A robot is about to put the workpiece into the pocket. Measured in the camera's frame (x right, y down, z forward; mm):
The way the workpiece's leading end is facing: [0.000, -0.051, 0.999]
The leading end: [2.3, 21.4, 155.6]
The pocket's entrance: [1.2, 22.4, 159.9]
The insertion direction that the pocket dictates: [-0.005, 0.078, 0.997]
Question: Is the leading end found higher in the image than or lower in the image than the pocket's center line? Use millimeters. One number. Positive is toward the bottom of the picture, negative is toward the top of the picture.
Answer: -1
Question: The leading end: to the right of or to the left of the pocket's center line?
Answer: Right
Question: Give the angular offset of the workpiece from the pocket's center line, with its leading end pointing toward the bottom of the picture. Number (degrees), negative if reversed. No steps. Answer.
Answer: -7
